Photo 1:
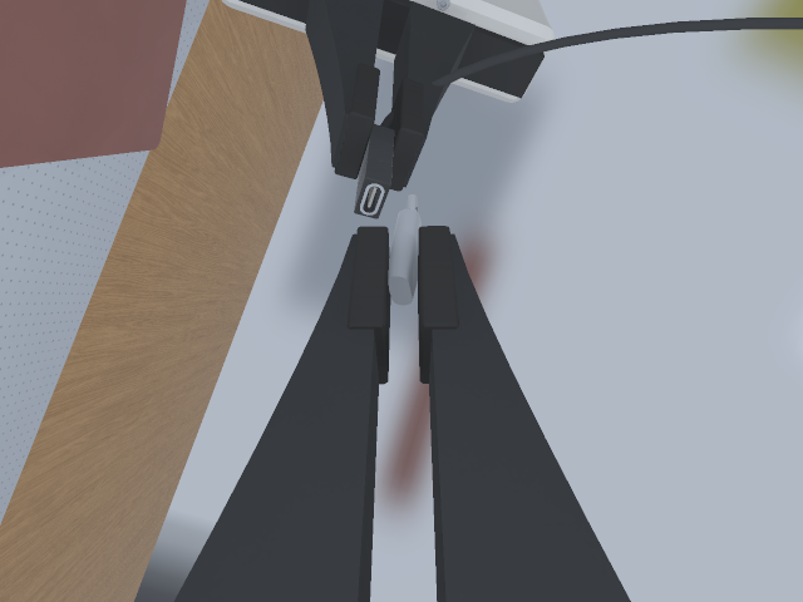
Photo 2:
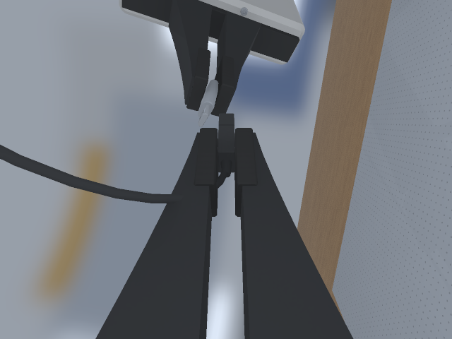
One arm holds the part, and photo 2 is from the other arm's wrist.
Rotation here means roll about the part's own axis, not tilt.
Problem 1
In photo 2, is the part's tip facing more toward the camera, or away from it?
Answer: toward
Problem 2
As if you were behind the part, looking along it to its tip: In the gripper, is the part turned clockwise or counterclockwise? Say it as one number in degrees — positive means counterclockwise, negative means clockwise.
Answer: 8.8
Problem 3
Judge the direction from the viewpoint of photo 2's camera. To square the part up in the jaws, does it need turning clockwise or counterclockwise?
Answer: counterclockwise
